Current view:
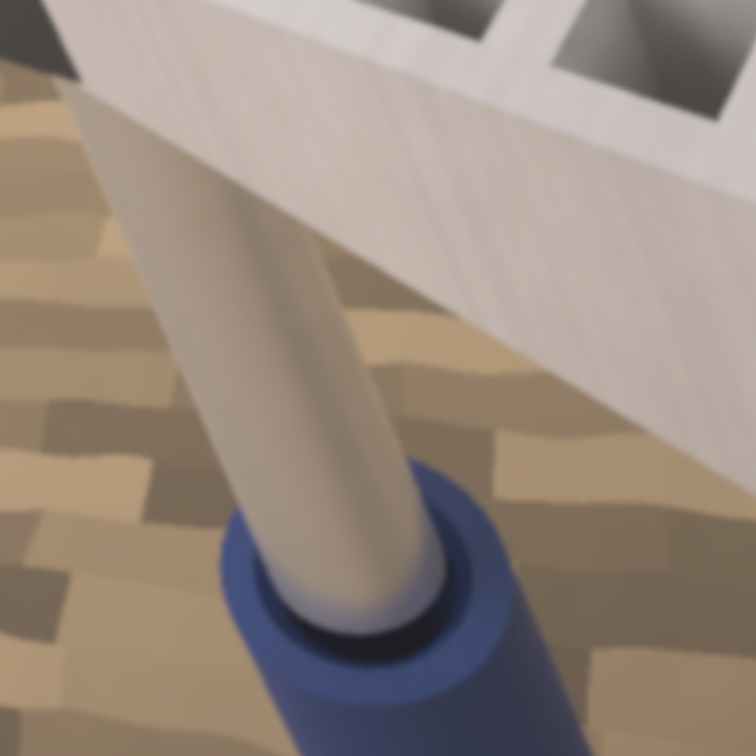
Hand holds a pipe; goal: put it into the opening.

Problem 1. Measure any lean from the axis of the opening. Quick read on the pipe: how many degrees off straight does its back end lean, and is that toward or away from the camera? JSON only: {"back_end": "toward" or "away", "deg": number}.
{"back_end": "away", "deg": 6}
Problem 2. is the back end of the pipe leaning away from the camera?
yes
